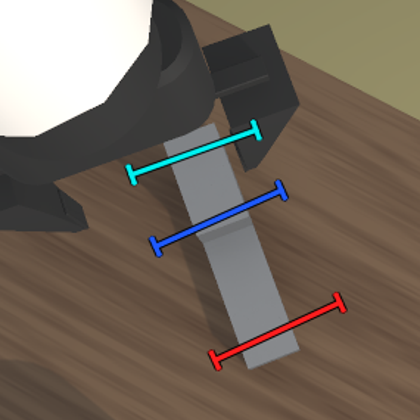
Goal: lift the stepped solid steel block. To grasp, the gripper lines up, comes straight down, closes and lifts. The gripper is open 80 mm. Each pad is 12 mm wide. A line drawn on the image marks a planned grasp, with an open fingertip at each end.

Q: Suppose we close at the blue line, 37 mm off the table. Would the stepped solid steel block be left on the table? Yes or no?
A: No
